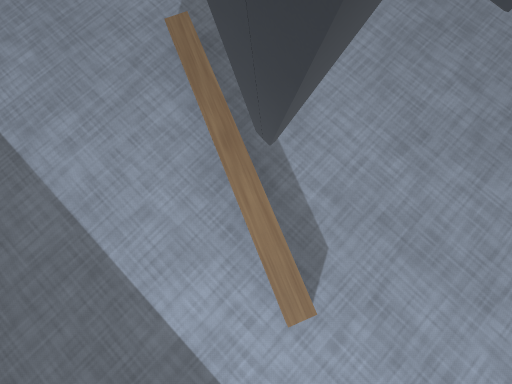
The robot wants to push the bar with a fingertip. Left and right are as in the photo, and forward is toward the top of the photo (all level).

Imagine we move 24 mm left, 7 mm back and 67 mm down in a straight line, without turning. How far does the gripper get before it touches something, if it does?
About 58 mm
